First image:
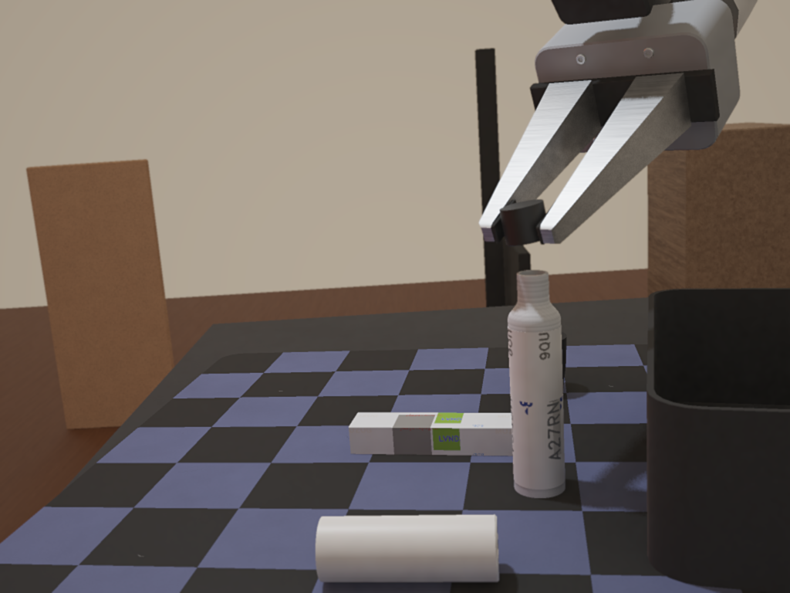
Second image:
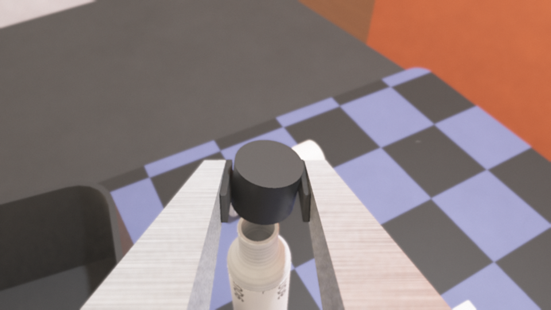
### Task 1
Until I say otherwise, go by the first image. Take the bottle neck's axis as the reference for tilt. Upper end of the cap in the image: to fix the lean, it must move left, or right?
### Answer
right
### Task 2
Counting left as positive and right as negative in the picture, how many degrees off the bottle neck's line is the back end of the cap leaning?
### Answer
9.4°
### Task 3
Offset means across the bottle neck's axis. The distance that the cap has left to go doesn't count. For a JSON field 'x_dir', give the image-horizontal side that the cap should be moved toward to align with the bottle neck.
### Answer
right
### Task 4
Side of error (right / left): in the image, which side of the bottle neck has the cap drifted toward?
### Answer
Left
